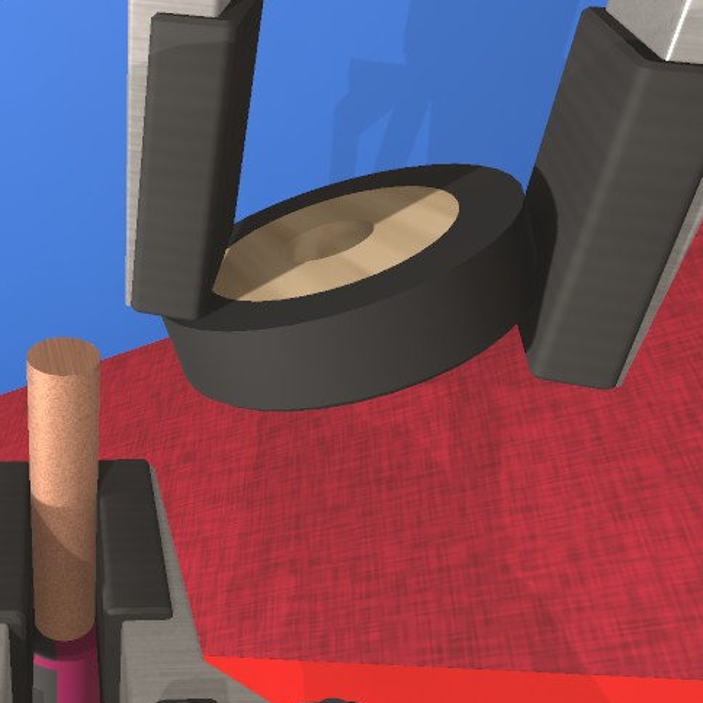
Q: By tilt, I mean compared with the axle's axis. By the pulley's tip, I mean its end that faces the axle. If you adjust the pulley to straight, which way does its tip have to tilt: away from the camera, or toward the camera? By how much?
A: Away from the camera, 5 degrees

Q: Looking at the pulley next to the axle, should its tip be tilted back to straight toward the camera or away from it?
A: Its tip should be tilted back away from the camera.

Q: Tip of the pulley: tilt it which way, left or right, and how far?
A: 24° to the left

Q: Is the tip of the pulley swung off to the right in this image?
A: Yes.

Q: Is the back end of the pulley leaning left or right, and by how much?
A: Left, 24°

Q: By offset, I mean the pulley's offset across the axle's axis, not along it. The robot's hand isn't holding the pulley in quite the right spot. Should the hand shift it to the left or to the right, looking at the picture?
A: It should shift it to the left.

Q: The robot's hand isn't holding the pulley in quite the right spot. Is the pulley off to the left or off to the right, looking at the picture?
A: It's off to the right.

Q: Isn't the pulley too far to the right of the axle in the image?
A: Yes
